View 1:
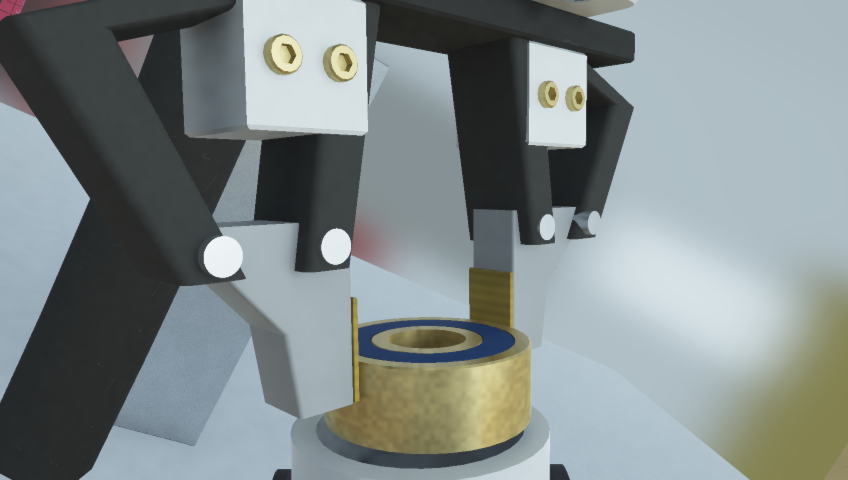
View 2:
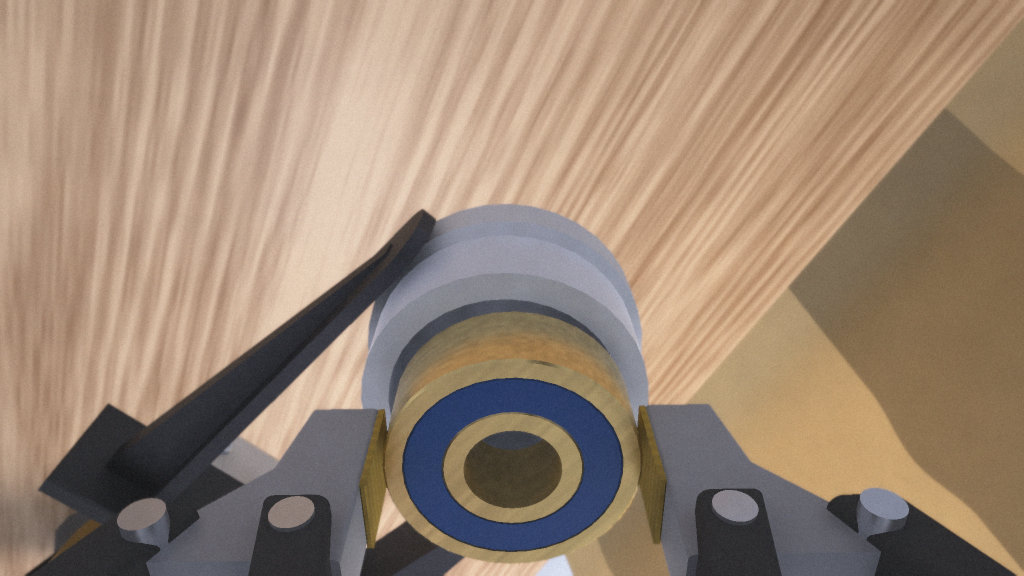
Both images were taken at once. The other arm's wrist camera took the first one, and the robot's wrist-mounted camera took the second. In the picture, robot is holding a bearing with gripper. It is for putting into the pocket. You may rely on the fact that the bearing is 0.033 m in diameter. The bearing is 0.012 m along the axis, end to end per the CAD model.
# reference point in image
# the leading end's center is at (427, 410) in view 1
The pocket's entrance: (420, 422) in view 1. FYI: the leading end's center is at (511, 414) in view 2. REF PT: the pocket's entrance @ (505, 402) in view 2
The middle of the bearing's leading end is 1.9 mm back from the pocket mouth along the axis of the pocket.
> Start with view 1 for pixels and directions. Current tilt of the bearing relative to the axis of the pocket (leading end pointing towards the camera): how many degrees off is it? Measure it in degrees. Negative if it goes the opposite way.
0.1
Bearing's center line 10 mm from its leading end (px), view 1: (427, 350)
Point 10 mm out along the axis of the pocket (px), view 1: (419, 361)
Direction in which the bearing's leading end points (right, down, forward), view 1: [0.01, 1.00, 0.09]
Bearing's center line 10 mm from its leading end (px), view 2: (512, 460)
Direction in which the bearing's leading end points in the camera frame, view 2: [-0.01, -0.44, 0.90]
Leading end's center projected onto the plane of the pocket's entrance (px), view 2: (511, 406)
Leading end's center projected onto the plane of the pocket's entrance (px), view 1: (427, 422)
